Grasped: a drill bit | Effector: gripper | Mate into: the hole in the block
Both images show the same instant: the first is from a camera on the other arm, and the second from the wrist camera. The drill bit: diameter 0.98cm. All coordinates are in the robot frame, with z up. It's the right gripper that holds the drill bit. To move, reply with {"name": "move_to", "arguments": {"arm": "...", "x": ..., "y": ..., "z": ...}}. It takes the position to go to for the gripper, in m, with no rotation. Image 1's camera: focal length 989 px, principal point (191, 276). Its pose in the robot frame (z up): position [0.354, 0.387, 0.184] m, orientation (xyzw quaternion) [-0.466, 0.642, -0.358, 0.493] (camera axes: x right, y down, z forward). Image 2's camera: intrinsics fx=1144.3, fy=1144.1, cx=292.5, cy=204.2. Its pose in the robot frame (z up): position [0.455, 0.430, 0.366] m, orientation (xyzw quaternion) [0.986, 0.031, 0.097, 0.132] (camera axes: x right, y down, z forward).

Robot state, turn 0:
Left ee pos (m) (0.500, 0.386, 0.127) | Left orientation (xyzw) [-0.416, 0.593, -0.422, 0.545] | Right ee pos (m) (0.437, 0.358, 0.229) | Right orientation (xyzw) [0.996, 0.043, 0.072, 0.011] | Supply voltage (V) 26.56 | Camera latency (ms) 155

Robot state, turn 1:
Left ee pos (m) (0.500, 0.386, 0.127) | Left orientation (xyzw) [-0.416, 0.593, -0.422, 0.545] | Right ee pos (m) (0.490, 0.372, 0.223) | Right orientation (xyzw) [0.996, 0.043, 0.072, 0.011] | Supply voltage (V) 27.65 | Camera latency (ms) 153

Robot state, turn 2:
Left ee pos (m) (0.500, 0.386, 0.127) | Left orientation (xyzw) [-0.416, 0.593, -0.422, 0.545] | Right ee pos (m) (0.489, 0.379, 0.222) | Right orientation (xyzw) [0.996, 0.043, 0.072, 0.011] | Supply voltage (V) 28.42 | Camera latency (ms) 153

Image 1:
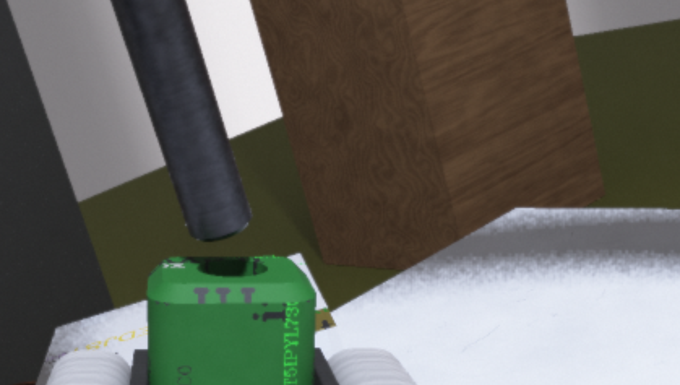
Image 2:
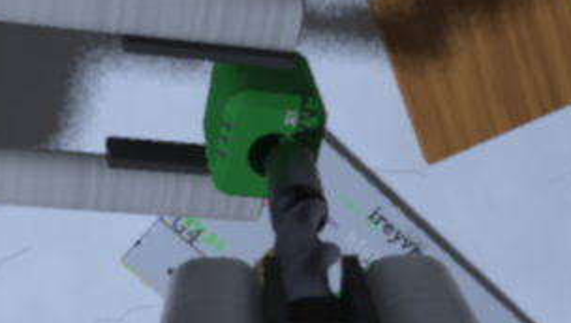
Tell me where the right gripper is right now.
(0.489, 0.379, 0.222)
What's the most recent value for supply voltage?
28.42 V
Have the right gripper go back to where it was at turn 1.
{"name": "move_to", "arguments": {"arm": "right", "x": 0.490, "y": 0.372, "z": 0.223}}
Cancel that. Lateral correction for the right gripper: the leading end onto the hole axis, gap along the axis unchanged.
{"name": "move_to", "arguments": {"arm": "right", "x": 0.487, "y": 0.378, "z": 0.222}}
